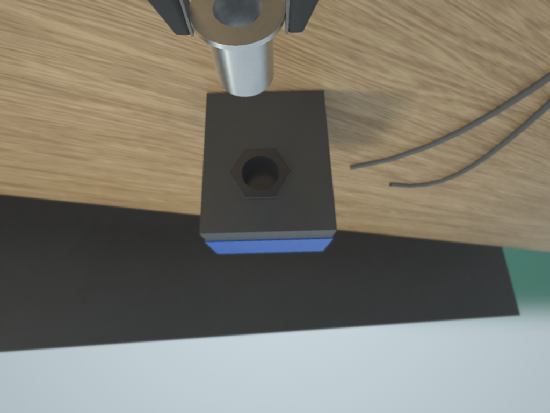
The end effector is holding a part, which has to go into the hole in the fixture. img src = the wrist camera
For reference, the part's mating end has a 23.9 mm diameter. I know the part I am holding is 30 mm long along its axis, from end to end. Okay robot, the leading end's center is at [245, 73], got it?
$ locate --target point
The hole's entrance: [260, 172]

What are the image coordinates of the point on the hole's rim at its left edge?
[241, 174]

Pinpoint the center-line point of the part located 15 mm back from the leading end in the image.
[242, 44]

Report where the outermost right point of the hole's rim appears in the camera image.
[278, 170]

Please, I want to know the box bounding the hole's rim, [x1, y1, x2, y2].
[241, 155, 279, 190]

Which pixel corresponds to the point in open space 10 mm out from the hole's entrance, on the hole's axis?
[259, 166]

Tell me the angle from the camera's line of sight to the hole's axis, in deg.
25

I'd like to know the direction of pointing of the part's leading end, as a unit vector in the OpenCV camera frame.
[0.00, 0.32, 0.95]

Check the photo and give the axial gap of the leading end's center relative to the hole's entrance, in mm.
80.6

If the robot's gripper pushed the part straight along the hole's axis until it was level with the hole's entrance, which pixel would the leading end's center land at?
[257, 160]

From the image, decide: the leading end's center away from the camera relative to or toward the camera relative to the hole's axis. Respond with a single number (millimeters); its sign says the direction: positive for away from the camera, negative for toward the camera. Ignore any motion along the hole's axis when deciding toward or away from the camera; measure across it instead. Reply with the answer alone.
9.4

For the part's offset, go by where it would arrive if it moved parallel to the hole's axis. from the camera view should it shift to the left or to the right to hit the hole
to the right

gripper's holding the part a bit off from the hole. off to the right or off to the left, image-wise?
to the left

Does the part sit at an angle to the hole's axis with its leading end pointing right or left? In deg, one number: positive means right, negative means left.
0
